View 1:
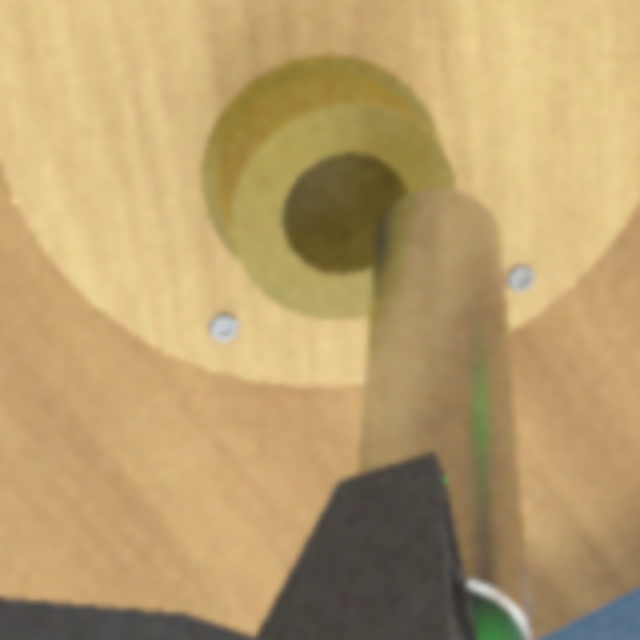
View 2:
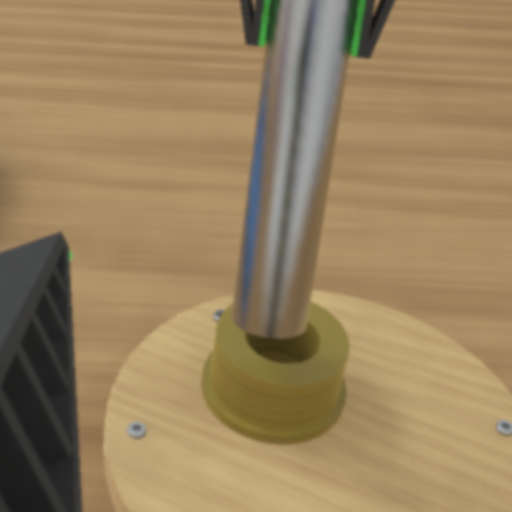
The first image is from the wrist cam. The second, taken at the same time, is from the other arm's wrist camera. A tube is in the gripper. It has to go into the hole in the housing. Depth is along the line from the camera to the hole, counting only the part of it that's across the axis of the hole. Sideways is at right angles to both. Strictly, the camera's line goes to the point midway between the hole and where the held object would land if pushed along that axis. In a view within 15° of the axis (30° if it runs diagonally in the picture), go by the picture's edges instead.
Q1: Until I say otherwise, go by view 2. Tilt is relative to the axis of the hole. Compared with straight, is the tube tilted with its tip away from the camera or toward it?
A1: It's tilted with its tip toward the camera.
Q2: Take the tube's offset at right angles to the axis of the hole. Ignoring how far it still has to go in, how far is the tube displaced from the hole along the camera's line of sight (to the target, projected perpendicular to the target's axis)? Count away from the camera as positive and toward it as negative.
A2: -9.1 mm
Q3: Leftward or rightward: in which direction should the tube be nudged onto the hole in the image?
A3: Rightward
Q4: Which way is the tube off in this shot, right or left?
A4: It's off to the left.
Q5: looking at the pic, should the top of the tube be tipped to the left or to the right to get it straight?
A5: right
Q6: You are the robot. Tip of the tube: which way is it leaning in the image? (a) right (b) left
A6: a
